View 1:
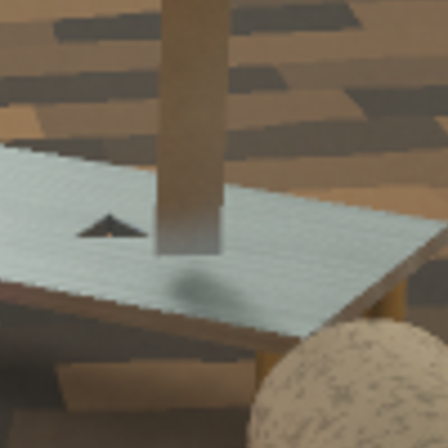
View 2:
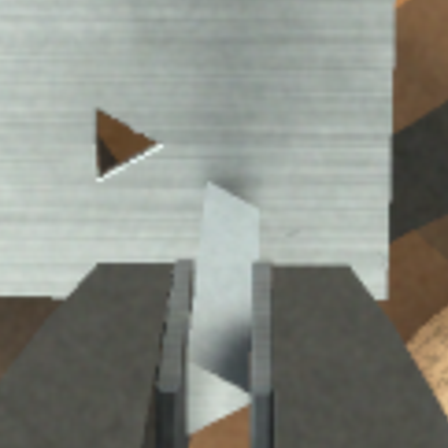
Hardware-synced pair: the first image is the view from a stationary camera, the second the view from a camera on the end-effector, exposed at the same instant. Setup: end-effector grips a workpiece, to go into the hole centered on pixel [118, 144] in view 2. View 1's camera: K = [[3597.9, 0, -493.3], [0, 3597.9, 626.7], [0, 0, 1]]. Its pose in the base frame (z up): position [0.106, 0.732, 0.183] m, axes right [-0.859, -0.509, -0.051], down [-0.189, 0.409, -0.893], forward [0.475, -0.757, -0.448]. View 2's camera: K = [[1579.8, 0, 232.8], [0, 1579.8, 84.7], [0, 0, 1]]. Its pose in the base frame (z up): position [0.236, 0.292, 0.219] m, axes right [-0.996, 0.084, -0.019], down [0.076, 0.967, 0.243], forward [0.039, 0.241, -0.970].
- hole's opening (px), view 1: [111, 229]
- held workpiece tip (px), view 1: [186, 249]
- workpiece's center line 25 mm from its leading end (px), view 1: [193, 42]
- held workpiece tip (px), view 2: [224, 209]
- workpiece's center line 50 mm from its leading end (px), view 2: [211, 377]
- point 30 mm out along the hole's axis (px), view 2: [93, 222]
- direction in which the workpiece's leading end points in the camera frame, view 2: [0.02, -0.24, 0.97]
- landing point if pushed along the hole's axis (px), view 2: [225, 203]
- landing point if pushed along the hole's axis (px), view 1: [185, 268]
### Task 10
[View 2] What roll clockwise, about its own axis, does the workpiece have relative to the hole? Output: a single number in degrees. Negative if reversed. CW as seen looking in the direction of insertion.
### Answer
0
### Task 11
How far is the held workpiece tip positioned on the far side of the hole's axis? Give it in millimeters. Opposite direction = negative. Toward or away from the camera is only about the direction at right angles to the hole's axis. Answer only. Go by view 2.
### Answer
5
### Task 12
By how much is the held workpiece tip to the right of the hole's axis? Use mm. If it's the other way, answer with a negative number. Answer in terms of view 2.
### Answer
15
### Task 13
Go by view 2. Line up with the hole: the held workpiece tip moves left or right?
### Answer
left
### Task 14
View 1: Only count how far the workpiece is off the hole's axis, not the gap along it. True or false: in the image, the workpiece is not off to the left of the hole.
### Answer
True
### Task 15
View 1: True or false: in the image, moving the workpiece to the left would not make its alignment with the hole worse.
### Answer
True
